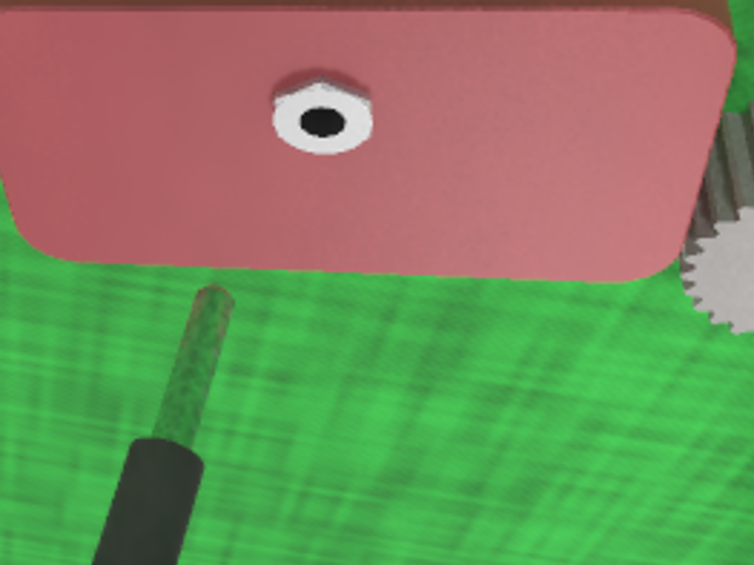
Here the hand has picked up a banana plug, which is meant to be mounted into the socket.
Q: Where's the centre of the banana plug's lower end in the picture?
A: x=216, y=293
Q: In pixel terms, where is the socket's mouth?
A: x=322, y=121
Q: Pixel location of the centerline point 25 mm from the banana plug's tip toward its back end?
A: x=145, y=528
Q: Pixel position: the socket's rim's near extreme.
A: x=324, y=106
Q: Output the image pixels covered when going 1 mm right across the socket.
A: 9.9
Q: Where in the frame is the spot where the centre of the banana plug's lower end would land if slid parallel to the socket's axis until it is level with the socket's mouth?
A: x=232, y=154
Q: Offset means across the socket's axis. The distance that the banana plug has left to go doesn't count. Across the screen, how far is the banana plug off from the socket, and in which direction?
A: 9.1 mm to the left
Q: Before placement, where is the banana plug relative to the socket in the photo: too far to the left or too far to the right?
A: It's too far to the left.
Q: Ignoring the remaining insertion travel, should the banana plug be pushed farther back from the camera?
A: No.
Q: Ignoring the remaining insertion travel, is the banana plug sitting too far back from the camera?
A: Yes.
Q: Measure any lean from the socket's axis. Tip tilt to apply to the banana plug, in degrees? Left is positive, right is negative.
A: +9°
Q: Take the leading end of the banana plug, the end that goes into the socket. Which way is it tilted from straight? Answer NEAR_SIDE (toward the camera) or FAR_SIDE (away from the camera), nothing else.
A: NEAR_SIDE
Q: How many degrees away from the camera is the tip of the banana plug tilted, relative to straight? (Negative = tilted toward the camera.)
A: -2°
